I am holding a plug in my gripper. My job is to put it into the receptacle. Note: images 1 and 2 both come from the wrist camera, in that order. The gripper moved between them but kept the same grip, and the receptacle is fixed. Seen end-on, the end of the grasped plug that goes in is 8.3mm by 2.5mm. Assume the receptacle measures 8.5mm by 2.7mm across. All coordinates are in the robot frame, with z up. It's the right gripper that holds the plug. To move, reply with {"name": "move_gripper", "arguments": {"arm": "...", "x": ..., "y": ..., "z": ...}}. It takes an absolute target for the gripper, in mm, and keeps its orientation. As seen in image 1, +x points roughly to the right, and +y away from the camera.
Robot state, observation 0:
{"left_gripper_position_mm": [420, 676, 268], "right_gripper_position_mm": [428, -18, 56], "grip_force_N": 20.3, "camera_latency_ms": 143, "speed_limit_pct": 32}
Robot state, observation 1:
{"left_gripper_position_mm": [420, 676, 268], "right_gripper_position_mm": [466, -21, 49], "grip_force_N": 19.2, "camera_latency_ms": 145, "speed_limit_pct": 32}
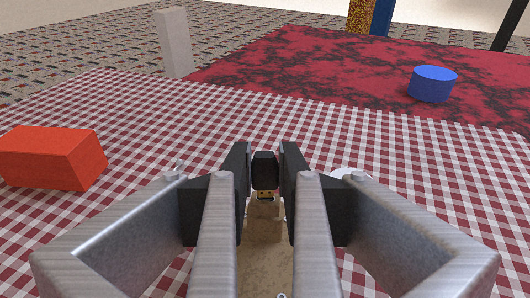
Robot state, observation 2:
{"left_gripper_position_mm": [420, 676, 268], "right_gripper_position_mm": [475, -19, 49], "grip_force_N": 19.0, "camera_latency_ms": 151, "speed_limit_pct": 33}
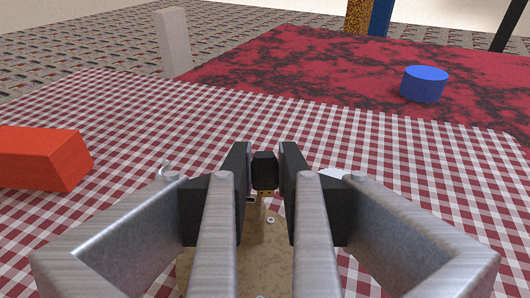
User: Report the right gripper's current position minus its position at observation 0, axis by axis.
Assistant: [47, -1, -7]

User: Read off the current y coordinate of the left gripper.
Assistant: 676 mm

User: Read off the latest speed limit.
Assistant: 33%
